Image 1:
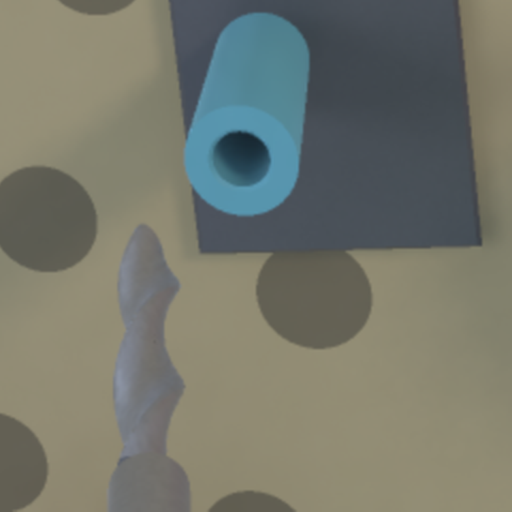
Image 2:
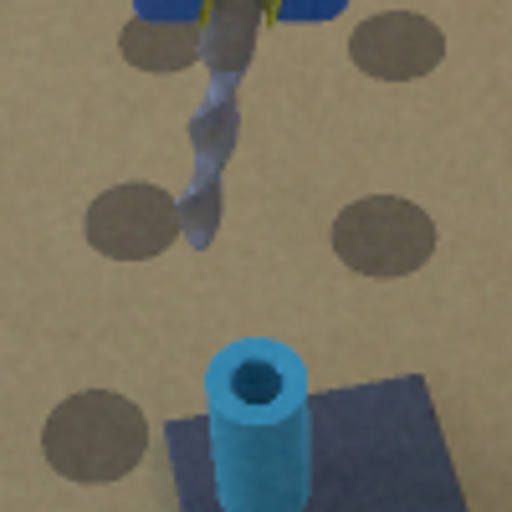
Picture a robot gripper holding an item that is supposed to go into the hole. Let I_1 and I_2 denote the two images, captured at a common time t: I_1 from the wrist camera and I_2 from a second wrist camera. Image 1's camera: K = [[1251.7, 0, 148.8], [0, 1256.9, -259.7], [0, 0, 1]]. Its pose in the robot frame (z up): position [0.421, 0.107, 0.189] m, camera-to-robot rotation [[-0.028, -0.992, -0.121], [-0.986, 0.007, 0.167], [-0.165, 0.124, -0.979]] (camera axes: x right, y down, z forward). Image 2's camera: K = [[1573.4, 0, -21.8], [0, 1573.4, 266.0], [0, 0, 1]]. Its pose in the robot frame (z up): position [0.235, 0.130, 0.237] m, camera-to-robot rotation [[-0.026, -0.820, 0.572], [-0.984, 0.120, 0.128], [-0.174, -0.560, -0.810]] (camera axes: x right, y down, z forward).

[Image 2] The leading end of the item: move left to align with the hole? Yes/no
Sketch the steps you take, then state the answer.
Leading end at [194, 233], hole at [256, 381]
Gap along the axis ≈ 31.3 mm
Pushed straight in, it lands at [207, 357]
Its miss has a component of 46.4 px left
Scale that way ≈ 7.01 px/mm
Offset = 46.4 / 7.01 = 6.6 mm
Final answer: no

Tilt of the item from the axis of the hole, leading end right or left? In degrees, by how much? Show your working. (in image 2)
Leading end at [194, 233]
30 mm back along its center line: [221, 77]
If it were straight, that would be at [177, 81]
The difference has a component of 43.9 px right
At about 8.89 px/mm, that's 43.9 / 8.89 = 4.9 mm
Its rear end leans asin(4.9 / 30) = 9° that way, so its leading end points left
Final answer: left, 9 deg

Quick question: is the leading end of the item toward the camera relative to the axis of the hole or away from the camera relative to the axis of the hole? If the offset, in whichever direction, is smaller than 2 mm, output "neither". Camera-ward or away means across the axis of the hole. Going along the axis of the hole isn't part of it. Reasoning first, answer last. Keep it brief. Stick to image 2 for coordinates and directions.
Image 2: leading end at [194, 233], hole at [256, 381]
Image 1: leading end at [149, 251], hole at [241, 160]
Let g be the gap along the axis, d the offset away from image 2's camera, and s the offset to the right in image 2
s ≈ -6.6 mm
In image 2 it looks 19.4 mm out along the axis: 0.5 g + 0.87 d + 0.03 s = 19.4
In image 1 it looks 10.8 mm out along the axis: 0.44 g - 0.89 d - 0.15 s = 10.8
Solving: g = 31.4 mm, d = 4.5 mm
Final answer: away

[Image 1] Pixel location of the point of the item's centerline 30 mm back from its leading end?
[149, 451]

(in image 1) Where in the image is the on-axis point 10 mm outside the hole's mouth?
[233, 198]

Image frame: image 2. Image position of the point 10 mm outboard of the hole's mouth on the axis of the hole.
[254, 344]

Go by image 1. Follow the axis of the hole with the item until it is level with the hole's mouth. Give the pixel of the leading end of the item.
[189, 122]
